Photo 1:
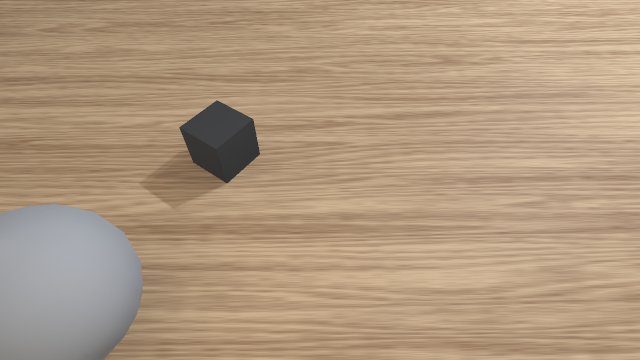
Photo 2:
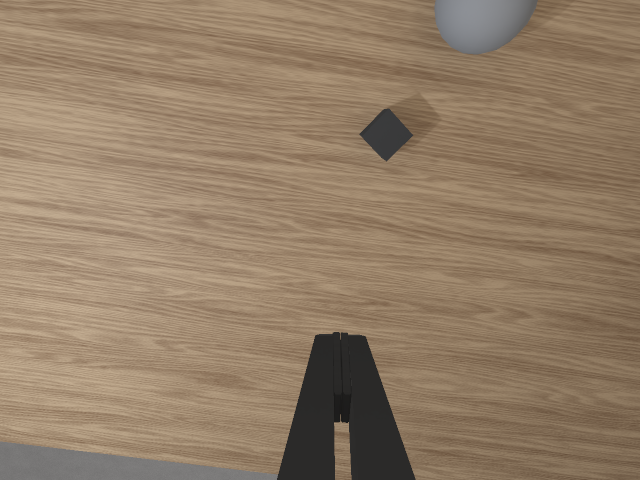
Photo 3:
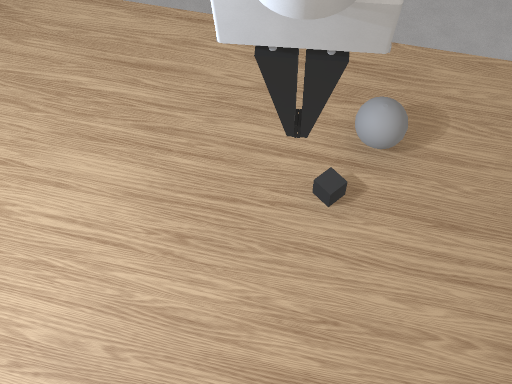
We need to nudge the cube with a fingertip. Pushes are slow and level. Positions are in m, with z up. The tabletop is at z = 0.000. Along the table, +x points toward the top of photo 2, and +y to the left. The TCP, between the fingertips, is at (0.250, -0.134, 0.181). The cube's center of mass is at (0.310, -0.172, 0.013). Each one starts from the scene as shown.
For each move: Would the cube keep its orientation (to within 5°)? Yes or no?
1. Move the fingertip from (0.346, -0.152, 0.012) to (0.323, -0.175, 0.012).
No
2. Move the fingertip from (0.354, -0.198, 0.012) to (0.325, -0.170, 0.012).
No
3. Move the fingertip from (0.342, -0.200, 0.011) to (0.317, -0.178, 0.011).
Yes
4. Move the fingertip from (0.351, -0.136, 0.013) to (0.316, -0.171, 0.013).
No
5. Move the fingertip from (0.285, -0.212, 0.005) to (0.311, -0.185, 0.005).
No
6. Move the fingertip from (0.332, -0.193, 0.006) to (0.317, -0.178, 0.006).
Yes
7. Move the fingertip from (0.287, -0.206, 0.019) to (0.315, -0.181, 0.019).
No
